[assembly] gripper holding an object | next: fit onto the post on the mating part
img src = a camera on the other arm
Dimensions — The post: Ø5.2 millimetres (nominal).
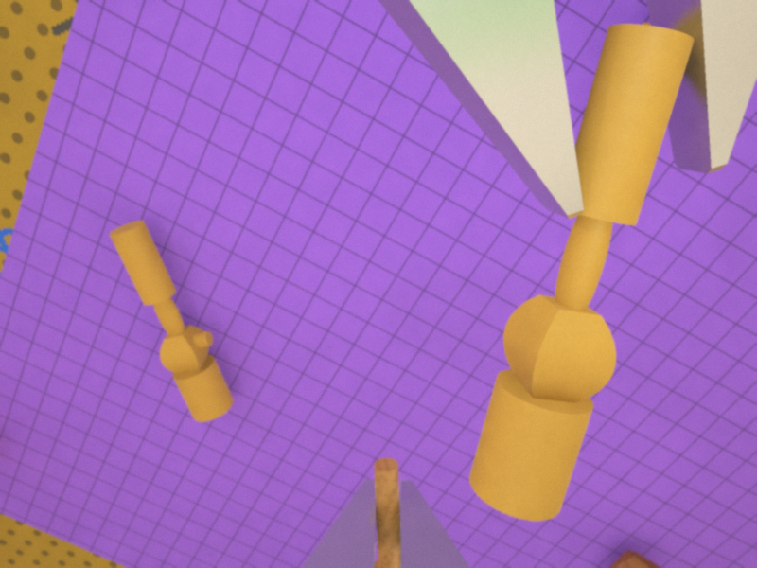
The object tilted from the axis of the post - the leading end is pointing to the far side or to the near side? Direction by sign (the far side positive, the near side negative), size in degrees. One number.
-4
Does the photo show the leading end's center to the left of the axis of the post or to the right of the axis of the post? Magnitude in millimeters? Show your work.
Leading end at (514, 492), post at (386, 464)
Gap along the axis ≈ 6.5 mm
Pushed straight on, it lands at (513, 522)
Its miss has a component of 126.0 px right
Scale that way ≈ 5.15 px/mm
Offset = 126.0 / 5.15 = 24.5 mm
Answer: 24.5 mm right
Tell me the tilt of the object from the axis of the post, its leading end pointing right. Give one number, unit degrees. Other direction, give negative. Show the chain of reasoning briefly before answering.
Leading end at (514, 492)
50 mm back along its center line: (595, 217)
If it were straight, that would be at (522, 213)
The difference has a component of 77.2 px right
At about 6.58 px/mm, that's 77.2 / 6.58 = 11.7 mm
Its tail end leans asin(11.7 / 50) = 14° that way, so its leading end points left
Answer: -14
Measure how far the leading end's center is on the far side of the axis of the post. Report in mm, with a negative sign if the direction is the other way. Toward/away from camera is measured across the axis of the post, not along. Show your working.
Leading end at (514, 492), post at (386, 464)
Gap along the axis ≈ 6.5 mm
Pushed straight on, it lands at (513, 522)
Its miss has a component of 54.4 px to the near side
Scale that way ≈ 3.14 px/mm
Offset = 54.4 / 3.14 = 17.3 mm
Answer: -17.3
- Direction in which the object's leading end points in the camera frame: [-0.20, 0.95, 0.25]
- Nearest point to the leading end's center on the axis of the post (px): (385, 437)
